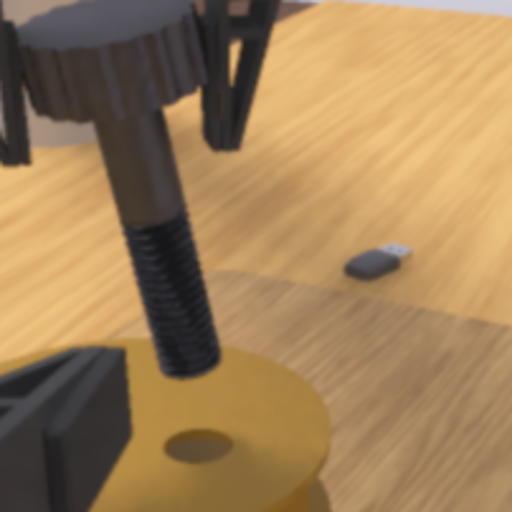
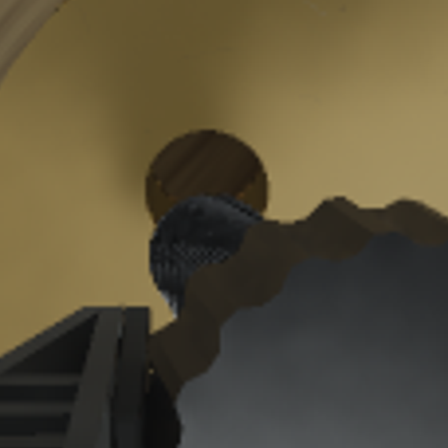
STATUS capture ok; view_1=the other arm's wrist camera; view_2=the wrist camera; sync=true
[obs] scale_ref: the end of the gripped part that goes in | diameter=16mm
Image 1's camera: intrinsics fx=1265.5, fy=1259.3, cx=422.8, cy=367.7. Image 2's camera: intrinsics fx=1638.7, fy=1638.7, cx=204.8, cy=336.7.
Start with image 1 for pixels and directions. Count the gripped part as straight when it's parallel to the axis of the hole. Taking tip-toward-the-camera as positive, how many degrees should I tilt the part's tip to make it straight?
4 degrees
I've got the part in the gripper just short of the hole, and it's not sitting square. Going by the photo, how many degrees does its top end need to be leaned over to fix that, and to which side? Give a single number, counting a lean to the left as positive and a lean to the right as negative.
-9°
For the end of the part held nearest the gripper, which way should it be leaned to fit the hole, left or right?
right
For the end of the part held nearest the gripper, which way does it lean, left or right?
left
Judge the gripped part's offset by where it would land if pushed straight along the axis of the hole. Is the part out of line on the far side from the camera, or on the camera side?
On the far side from the camera, 3.3 mm.
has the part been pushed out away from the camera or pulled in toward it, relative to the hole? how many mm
pushed out away from the camera, 3.3 mm
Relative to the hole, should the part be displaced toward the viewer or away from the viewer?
Toward the viewer
